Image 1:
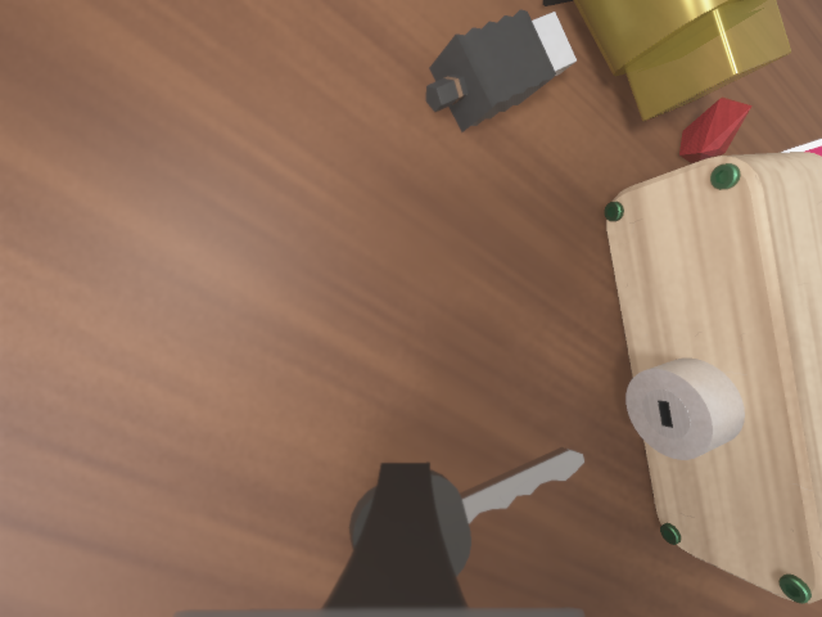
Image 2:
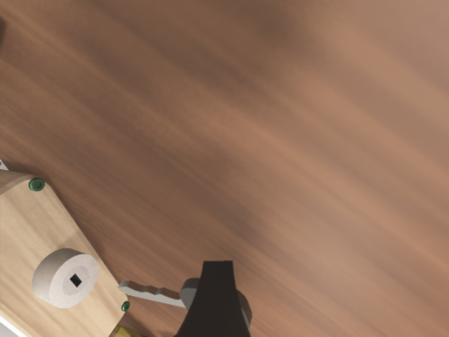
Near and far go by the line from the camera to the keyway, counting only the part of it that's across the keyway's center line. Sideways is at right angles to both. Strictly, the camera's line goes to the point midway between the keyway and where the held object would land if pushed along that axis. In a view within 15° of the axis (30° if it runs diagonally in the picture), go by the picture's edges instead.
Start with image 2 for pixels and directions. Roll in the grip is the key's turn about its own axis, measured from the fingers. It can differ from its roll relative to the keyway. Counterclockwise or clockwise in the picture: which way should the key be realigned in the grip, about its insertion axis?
clockwise
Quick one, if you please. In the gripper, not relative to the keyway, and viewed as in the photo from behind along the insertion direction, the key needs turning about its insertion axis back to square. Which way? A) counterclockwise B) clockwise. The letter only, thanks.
B
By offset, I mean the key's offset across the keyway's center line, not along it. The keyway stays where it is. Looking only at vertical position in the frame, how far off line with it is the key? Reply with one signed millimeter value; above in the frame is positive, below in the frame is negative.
+4.3 mm
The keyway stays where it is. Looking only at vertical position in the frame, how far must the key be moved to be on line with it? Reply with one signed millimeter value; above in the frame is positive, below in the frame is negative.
-4.3 mm
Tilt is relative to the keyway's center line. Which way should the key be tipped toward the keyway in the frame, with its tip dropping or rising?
rising
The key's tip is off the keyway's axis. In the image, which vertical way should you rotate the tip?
Up
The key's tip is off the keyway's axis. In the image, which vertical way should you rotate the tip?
Up
